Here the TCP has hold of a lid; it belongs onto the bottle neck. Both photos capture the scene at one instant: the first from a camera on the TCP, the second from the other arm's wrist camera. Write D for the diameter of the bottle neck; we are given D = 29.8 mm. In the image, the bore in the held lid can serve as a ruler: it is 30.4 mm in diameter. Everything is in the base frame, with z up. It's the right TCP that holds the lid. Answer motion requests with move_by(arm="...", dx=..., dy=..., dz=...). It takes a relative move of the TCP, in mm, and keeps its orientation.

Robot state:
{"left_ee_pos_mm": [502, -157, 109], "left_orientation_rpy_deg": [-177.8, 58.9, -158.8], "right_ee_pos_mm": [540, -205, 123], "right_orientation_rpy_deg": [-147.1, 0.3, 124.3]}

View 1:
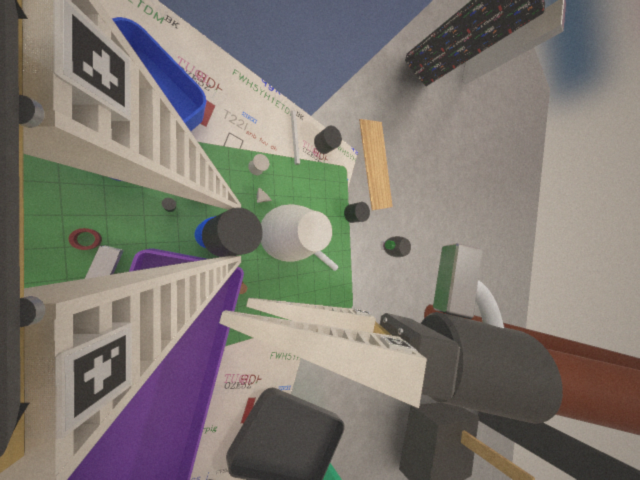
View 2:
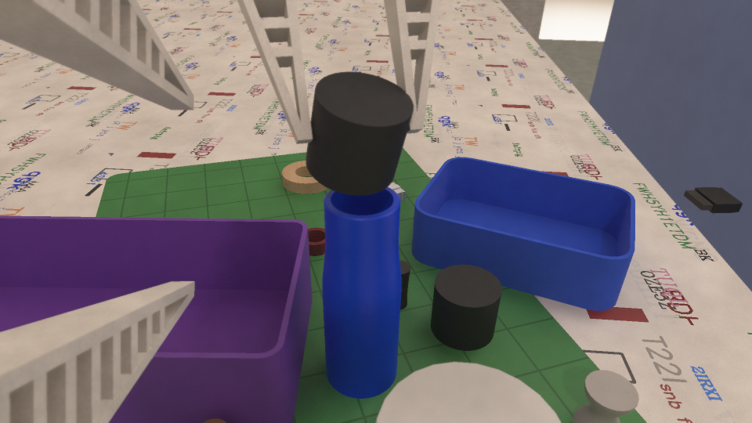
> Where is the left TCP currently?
[502, -157, 109]
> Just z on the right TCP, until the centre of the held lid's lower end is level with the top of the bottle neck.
move_by(arm="right", dx=0, dy=0, dz=-14)
